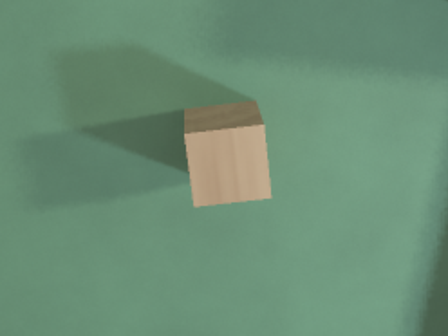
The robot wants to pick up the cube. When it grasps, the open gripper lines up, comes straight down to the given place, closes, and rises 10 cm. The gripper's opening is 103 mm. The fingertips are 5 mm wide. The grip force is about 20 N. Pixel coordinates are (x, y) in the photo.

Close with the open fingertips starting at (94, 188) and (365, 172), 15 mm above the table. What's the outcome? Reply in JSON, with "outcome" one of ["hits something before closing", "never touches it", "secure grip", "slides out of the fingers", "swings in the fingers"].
{"outcome": "secure grip"}
